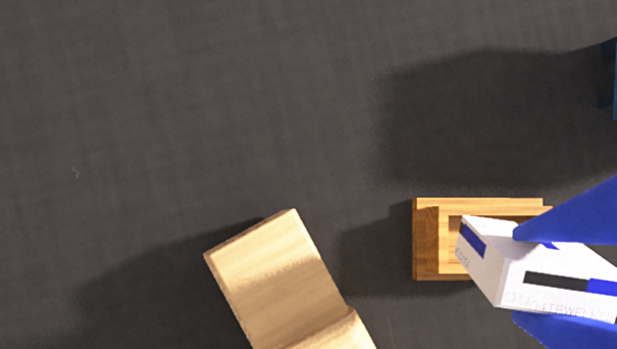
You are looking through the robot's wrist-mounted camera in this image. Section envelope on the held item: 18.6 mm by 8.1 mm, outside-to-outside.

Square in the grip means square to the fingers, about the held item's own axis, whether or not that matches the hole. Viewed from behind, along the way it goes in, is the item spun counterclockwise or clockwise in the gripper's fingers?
clockwise
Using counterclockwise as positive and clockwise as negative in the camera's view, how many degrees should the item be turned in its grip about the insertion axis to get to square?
+9°
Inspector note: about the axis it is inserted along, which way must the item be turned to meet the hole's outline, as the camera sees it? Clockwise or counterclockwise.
counterclockwise
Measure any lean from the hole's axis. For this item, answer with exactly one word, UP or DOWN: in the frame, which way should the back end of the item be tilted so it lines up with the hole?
UP
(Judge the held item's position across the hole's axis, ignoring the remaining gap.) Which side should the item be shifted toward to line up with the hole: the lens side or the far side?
the far side
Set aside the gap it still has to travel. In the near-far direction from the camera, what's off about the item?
It's too near the camera.
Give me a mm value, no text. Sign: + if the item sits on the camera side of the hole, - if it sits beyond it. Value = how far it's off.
6.7
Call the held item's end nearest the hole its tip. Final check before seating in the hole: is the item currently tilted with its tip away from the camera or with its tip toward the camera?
It is tilted with its tip 8° away from the camera.
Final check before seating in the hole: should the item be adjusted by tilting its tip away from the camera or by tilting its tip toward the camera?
It should be adjusted by tilting its tip 8° toward the camera.
